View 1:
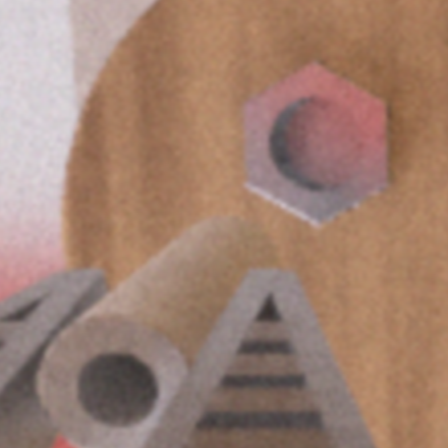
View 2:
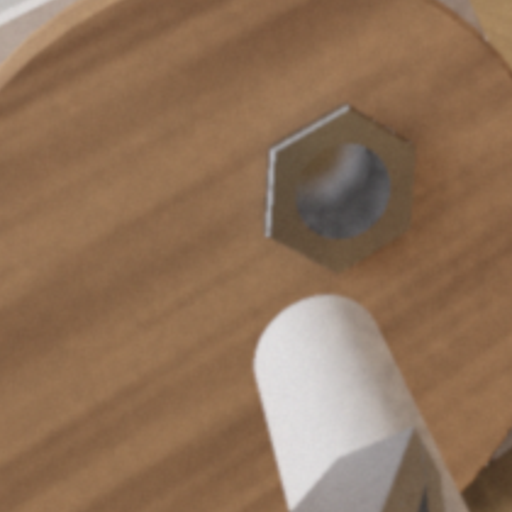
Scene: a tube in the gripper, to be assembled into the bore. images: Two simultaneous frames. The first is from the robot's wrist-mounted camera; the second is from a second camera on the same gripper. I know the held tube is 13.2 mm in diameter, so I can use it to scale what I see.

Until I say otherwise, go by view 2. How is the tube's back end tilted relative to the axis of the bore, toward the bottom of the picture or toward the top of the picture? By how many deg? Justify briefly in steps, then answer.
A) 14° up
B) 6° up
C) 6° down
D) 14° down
Leading end at [318, 354]
10 mm back along its center line: [339, 412]
If it were straight, that would be at [341, 402]
The difference has a component of 10.0 px toward the bottom of the picture
At about 10.18 px/mm, that's 10.0 / 10.18 = 1.0 mm
Its back end leans asin(1.0 / 10) = 6° that way, so its leading end points toward the top of the picture
So: C

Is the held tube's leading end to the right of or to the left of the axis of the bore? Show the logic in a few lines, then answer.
Leading end at [318, 354], bore at [343, 191]
Gap along the axis ≈ 42.7 mm
Pushed straight in, it lands at [254, 222]
Its miss has a component of 90.4 px to the left
Scale that way ≈ 6.76 px/mm
Offset = 90.4 / 6.76 = 13.4 mm
So: left

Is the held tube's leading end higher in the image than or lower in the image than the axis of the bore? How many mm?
lower, 3.1 mm
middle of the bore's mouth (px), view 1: [315, 144]
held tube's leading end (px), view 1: [228, 267]
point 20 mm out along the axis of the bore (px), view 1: [287, 150]
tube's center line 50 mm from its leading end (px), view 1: [126, 380]
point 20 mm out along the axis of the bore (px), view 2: [381, 236]
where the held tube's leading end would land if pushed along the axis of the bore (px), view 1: [299, 230]

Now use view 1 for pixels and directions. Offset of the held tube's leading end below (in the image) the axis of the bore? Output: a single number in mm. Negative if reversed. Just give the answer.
13.4

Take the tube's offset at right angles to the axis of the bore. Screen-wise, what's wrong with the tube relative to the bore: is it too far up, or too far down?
It's too far down on the screen.

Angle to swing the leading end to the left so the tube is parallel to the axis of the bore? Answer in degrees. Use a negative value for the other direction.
-5

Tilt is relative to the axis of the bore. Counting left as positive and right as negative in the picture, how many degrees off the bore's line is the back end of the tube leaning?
-5°
